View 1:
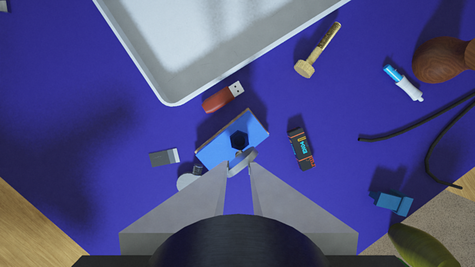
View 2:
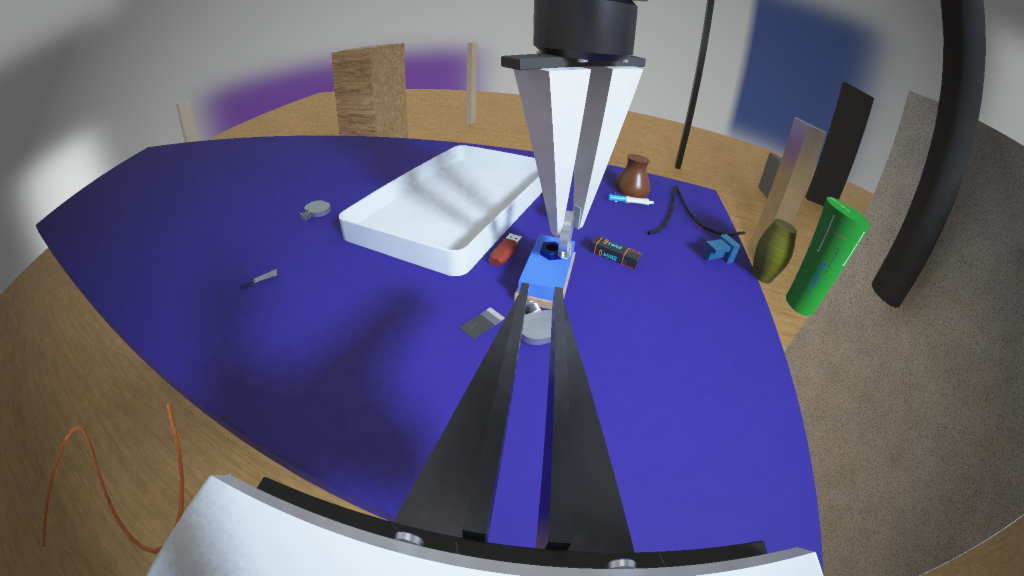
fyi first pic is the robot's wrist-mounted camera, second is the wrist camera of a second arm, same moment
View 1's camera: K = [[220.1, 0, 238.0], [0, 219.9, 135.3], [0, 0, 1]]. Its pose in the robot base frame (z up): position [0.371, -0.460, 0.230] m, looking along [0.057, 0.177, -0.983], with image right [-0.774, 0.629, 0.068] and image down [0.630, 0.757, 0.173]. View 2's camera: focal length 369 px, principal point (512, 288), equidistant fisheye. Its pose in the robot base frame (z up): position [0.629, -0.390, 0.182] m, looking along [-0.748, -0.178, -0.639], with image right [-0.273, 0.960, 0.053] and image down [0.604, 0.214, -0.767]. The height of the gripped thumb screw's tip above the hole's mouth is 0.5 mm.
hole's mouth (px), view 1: (239, 141)
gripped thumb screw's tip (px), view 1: (240, 154)
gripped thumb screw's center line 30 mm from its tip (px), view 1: (240, 164)
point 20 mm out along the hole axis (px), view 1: (241, 145)
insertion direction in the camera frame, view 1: [-0.07, -0.17, 0.98]
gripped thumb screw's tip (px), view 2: (564, 255)
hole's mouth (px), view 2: (552, 247)
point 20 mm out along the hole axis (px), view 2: (555, 225)
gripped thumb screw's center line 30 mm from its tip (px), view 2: (568, 222)
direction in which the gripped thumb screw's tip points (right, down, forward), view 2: [0.00, 0.74, 0.68]
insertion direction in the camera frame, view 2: [-0.05, 0.77, 0.64]
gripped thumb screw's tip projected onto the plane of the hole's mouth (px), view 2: (564, 255)
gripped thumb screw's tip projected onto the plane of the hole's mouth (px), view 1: (240, 154)
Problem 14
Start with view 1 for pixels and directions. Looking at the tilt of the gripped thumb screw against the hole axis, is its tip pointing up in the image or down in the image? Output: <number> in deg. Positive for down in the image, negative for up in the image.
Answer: -1
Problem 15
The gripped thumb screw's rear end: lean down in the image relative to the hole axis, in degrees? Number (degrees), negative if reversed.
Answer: 1
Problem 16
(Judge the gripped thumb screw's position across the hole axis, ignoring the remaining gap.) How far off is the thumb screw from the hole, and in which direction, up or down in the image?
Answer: 13.4 mm down
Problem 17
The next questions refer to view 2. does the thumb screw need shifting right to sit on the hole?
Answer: no
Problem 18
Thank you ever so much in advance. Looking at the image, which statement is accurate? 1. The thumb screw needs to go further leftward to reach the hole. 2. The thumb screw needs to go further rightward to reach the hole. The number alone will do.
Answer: 1
